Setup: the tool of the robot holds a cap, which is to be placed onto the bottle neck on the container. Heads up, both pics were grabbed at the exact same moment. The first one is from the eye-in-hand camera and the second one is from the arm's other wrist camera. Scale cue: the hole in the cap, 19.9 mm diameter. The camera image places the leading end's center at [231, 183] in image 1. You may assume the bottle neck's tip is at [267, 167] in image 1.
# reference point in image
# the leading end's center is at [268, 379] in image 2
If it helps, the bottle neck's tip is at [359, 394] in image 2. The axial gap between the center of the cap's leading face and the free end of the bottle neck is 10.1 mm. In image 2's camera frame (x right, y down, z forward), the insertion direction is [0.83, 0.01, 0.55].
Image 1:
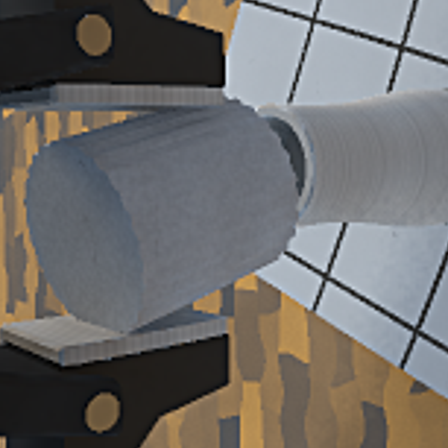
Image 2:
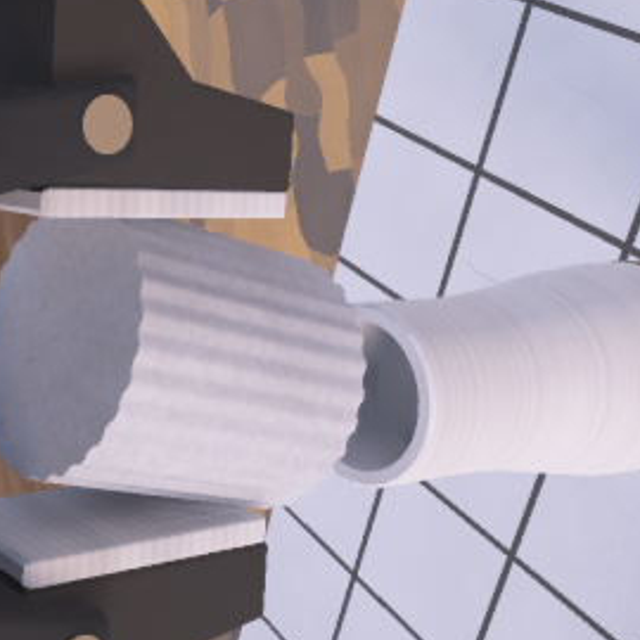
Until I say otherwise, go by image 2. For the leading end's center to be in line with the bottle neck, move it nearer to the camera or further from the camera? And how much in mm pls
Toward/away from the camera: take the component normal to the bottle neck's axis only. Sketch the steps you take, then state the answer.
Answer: Image 2: leading end at [268, 379], bottle neck at [359, 394]
Image 1: leading end at [231, 183], bottle neck at [267, 167]
Let g be the gap along the axis, d the offset away from image 2's camera, and s the offset downward in image 2
s ≈ -2.5 mm
In image 2 it looks 8.5 mm out along the axis: 0.69 g + 0.72 d + 0.01 s = 8.5
In image 1 it looks 5.2 mm out along the axis: 0.7 g - 0.69 d + 0.17 s = 5.2
Solving: g = 10.1 mm, d = 2.1 mm
=> nearer, 2.1 mm
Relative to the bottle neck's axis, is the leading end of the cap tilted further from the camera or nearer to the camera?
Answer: further
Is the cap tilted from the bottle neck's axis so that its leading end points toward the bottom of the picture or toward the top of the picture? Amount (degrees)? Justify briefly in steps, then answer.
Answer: Leading end at [268, 379]
20 mm back along its center line: [108, 345]
If it were straight, that would be at [102, 396]
The difference has a component of 49.0 px toward the top of the picture
At about 11.17 px/mm, that's 49.0 / 11.17 = 4.4 mm
Its rear end leans asin(4.4 / 20) = 13° that way, so its leading end points toward the bottom of the picture
=> down, 13 deg
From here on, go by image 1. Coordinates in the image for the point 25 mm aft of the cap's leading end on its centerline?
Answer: [85, 238]
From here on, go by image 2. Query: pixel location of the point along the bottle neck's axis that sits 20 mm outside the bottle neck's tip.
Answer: [208, 412]
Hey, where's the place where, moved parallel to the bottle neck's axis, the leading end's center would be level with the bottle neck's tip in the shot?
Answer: [340, 372]
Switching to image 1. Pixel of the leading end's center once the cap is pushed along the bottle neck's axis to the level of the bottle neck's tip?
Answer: [281, 179]
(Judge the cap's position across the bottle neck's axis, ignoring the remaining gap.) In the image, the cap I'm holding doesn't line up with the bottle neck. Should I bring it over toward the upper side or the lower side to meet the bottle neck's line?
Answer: upper
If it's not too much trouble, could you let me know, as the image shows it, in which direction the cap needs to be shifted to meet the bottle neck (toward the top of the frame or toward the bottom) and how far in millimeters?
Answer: Toward the top of the frame, 1.9 mm
